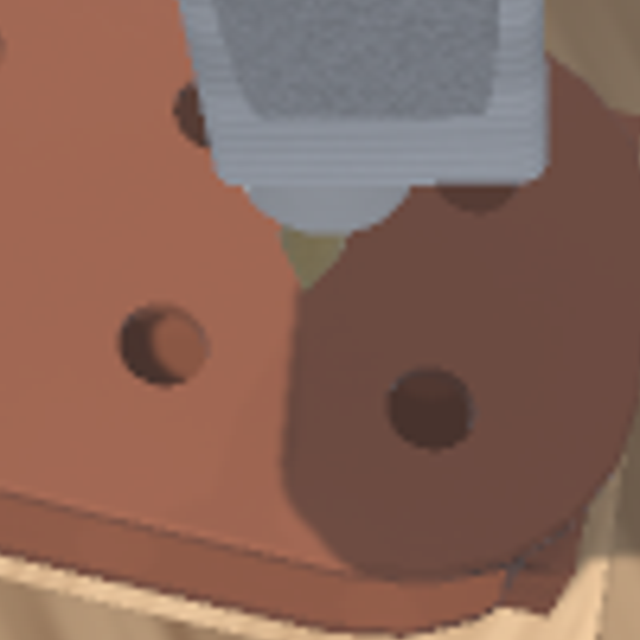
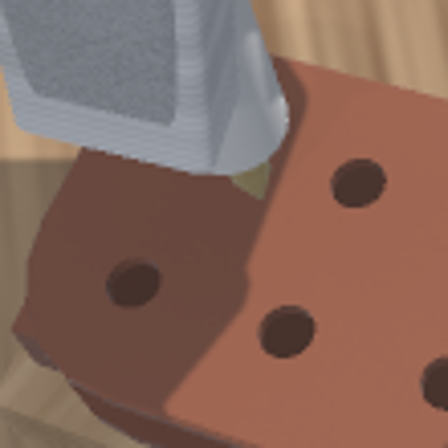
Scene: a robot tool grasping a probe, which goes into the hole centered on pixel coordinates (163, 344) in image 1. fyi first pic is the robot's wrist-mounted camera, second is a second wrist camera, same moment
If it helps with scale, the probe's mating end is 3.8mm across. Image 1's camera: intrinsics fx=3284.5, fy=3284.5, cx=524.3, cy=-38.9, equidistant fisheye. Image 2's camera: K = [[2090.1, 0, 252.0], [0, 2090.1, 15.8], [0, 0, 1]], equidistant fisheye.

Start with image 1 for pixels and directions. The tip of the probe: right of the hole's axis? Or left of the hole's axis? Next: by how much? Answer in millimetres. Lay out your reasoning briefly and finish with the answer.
Tip at (306, 286), hole at (163, 344)
Gap along the axis ≈ 1.9 mm
Pushed straight in, it lands at (301, 300)
Its miss has a component of 119.2 px right
Scale that way ≈ 17.3 px/mm
Offset = 119.2 / 17.3 = 6.9 mm
Answer: right, 6.9 mm
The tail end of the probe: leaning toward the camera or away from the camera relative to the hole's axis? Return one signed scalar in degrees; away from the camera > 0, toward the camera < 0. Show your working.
If it were straight, the probe would be seen about 28° from end-on
It's seen about 30° from end-on
Its tail end leans 30 - 28 = 2° away from the camera, so its tip points toward the camera
Answer: 2
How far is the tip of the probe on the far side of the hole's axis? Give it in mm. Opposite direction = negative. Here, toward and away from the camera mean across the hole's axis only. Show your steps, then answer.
Image 1: tip at (306, 286), hole at (163, 344)
Image 2: tip at (260, 197), hole at (357, 183)
Let g be the gap along the axis, d the offset away from image 1's camera, and s the offset to the right in image 1
s ≈ 6.9 mm
In image 1 it looks 5.4 mm out along the axis: 0.44 g + 0.9 d - 0.04 s = 5.4
In image 2 it looks 2.2 mm out along the axis: 0.54 g - 0.57 d + 0.61 s = 2.2
Solving: g = 1.9 mm, d = 5.4 mm
Answer: 5.4
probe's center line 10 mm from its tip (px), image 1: (318, 197)
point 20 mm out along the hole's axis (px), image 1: (206, 182)
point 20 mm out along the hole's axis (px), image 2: (308, 62)
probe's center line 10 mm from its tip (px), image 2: (240, 146)
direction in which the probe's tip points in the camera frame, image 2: [0.18, 0.51, 0.84]
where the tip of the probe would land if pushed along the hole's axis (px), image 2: (265, 207)
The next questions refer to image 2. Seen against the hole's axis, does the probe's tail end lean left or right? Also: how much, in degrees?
right, 2°
